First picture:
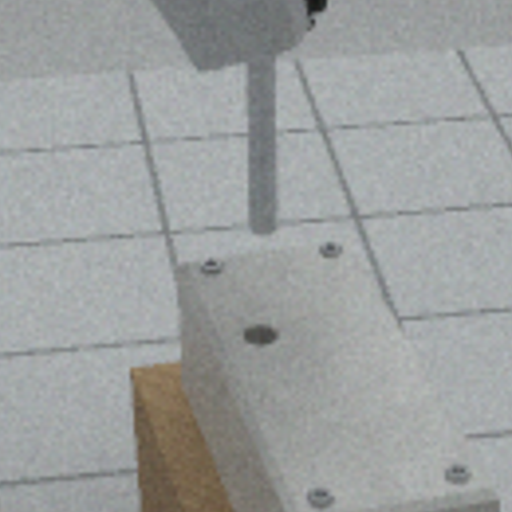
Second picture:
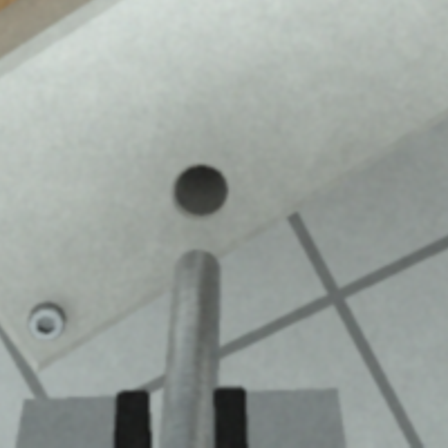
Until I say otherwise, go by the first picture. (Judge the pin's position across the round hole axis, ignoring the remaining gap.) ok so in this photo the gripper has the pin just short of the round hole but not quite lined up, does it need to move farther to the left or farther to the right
farther to the left

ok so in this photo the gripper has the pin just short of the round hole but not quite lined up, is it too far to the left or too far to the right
too far to the right

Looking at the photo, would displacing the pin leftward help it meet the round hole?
Yes
